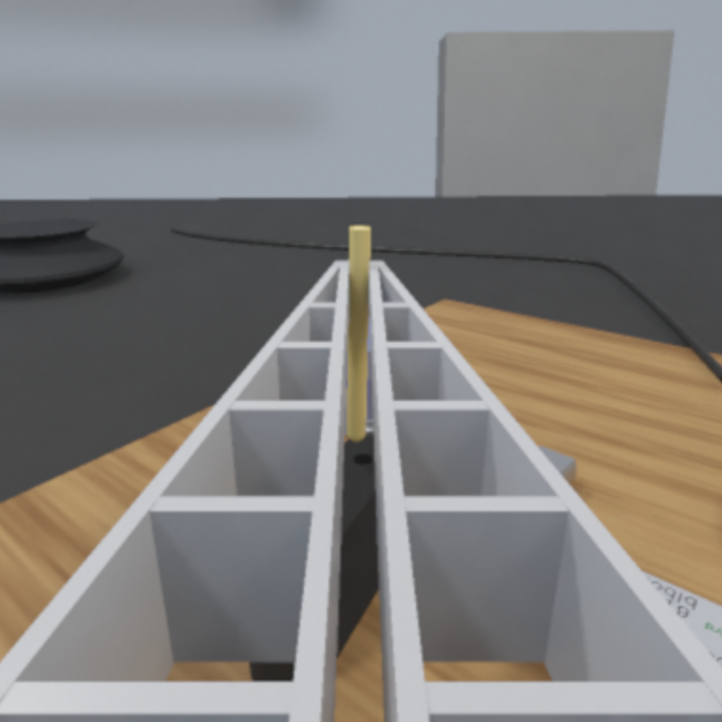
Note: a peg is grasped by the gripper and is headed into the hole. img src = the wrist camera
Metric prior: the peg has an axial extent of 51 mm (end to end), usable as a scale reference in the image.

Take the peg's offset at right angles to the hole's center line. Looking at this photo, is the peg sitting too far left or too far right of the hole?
It's sitting too far left.
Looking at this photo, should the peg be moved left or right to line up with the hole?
It should be moved right.
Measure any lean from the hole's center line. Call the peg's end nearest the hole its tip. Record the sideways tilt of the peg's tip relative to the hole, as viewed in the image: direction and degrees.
Left, 2°
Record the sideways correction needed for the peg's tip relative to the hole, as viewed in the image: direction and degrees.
Right, 2°
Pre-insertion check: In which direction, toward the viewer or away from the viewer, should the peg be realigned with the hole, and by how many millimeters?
Away from the viewer, 2 mm
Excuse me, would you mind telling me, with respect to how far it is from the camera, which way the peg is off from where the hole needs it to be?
Too near the camera
